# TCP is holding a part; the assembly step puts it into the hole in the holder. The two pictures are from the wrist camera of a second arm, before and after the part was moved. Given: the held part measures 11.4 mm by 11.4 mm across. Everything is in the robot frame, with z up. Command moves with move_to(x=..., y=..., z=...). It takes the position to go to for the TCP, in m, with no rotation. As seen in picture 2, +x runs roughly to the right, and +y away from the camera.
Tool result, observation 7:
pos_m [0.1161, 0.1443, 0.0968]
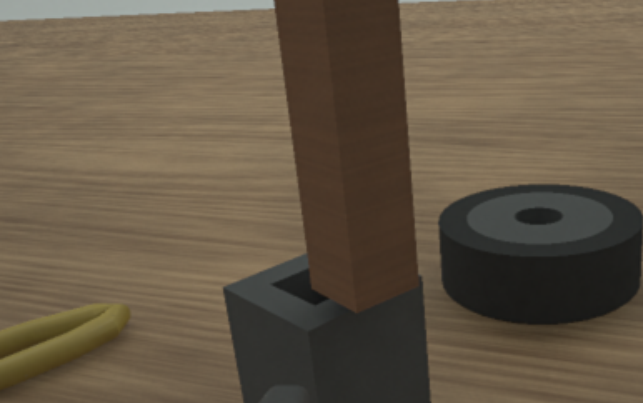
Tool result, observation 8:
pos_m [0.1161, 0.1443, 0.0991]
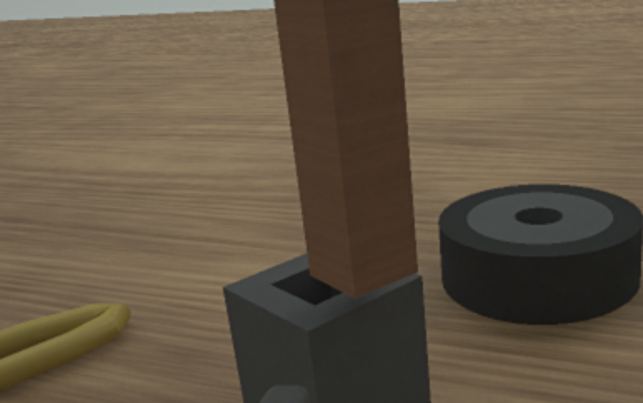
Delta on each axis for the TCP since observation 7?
[0.0000, 0.0000, 0.0023]
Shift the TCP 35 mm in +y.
move_to(x=0.1161, y=0.1793, z=0.0991)
